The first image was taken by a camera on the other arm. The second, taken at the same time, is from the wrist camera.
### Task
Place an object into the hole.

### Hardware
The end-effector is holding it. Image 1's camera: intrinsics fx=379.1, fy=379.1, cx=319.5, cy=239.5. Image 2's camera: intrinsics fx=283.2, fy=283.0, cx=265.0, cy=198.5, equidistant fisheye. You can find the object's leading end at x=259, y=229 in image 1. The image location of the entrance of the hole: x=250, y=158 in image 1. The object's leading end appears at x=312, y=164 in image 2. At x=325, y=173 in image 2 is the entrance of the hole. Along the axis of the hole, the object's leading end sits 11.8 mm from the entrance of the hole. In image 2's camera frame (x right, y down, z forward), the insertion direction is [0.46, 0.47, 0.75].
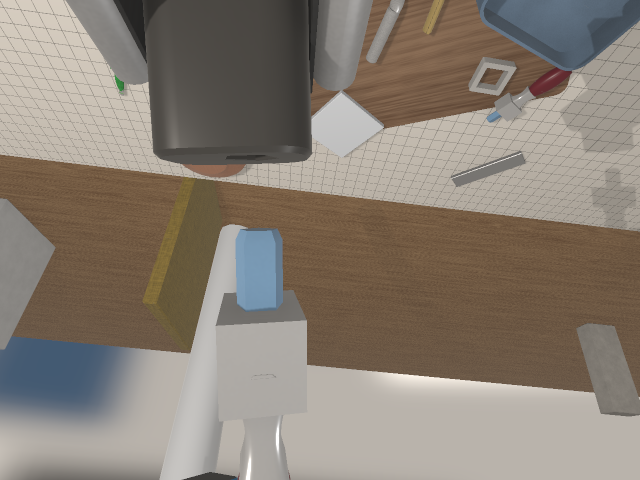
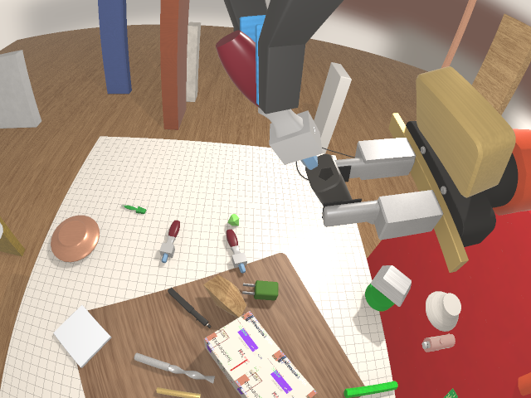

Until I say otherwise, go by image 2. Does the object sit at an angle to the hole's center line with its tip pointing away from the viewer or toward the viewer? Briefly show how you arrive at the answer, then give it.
Tip at x=312, y=164
50 mm back along its center line: x=266, y=93
If it were straight, that would be at x=268, y=94
The difference has a component of 1.9 px away from the viewer
At about 1.33 px/mm, that's 1.9 / 1.33 = 1.4 mm
Its tail end leans asin(1.4 / 50) = 2° that way, so its tip points toward the viewer
=> Toward

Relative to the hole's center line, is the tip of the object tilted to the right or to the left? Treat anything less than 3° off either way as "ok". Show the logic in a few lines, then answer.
Tip at x=312, y=164
50 mm back along its center line: x=266, y=93
If it were straight, that would be at x=268, y=94
The difference has a component of 1.6 px to the left
At about 2.51 px/mm, that's 1.6 / 2.51 = 0.6 mm
Its tail end leans asin(0.6 / 50) = 1° that way, so its tip points to the right
=> ok

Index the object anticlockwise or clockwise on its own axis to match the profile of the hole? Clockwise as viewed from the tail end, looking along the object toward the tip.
Anticlockwise

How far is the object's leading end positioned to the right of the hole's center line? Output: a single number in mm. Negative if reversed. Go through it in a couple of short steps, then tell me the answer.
Tip at x=312, y=164, hole at x=325, y=173
Gap along the axis ≈ 11.8 mm
Pushed straight in, it lands at x=319, y=176
Its miss has a component of 6.9 px to the left
Scale that way ≈ 1.81 px/mm
Offset = 6.9 / 1.81 = 3.8 mm
=> -3.8
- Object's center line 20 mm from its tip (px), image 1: x=261, y=339
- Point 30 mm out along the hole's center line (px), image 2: x=306, y=139
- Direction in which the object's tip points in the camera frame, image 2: [0.48, 0.48, 0.73]
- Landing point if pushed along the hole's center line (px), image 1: x=256, y=160

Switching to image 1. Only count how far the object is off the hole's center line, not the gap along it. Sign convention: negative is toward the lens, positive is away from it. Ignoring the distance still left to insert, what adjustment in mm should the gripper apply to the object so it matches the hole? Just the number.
-3.7

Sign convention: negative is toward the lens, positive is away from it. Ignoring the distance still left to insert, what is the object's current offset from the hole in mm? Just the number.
3.7
